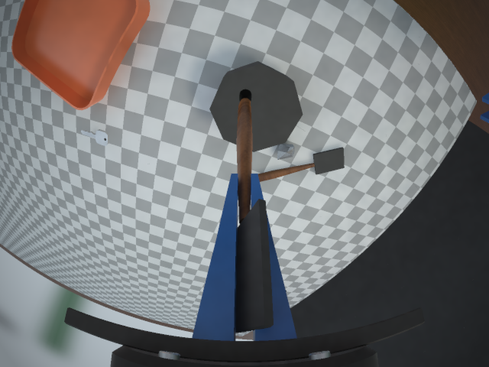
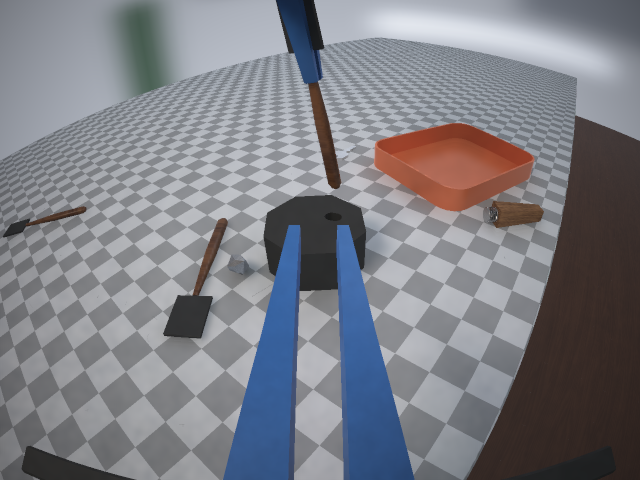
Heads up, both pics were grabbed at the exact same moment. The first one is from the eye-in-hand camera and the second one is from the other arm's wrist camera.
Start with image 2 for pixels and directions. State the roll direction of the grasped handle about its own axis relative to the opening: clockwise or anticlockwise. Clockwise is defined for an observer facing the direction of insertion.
clockwise

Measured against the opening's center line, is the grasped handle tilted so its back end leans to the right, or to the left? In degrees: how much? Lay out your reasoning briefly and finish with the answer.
Leading end at [335, 187]
50 mm back along its center line: [322, 125]
If it were straight, that would be at [334, 125]
The difference has a component of 12.1 px to the left
At about 1.44 px/mm, that's 12.1 / 1.44 = 8.4 mm
Its back end leans asin(8.4 / 50) = 10° that way, so its leading end points to the right
Answer: 10 degrees left

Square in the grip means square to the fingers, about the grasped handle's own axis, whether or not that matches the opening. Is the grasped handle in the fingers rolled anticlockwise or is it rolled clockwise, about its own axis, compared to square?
clockwise

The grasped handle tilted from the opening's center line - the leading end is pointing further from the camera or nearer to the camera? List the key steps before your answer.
If it were straight, the grasped handle would be seen about 60° from end-on
It's seen about 63° from end-on
Its back end leans 63 - 60 = 3° further from the camera, so its leading end points nearer to the camera
Answer: nearer
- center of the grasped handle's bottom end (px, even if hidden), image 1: [244, 102]
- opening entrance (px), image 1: [245, 96]
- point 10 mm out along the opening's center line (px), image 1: [245, 99]
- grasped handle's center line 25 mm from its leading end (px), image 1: [244, 118]
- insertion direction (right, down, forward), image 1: [0.01, -0.59, 0.80]
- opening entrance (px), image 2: [333, 216]
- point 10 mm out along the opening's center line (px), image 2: [333, 206]
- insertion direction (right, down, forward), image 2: [0.04, 0.78, 0.63]
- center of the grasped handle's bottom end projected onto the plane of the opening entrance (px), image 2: [336, 216]
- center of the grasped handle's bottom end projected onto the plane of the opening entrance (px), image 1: [244, 94]

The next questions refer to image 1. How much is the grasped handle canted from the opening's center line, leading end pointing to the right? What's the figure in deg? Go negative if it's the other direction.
-1
